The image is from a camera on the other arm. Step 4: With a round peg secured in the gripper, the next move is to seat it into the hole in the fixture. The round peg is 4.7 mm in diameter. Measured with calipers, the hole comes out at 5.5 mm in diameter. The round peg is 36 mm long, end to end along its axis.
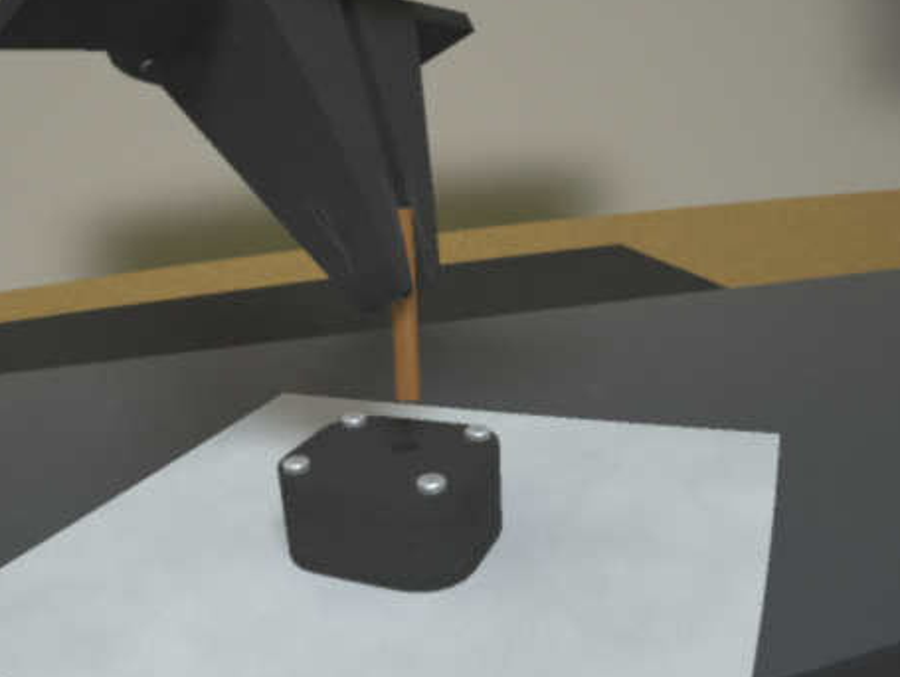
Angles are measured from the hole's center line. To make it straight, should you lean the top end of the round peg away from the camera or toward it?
toward
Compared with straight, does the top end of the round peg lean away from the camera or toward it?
away
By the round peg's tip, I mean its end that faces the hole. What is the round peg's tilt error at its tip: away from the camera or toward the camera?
The tip is off by 3.9° toward the camera.
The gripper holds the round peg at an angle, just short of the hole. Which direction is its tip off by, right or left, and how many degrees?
Left, 2.6 degrees
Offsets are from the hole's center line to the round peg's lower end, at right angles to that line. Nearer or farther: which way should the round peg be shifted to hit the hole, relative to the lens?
Nearer
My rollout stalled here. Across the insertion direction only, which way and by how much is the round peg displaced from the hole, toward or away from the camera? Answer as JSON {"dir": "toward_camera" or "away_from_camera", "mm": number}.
{"dir": "away_from_camera", "mm": 1.8}
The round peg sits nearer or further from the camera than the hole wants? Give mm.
Further, 1.8 mm.
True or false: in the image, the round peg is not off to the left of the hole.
True
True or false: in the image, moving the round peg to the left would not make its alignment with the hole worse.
True
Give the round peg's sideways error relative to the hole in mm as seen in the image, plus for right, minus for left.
+1.6 mm
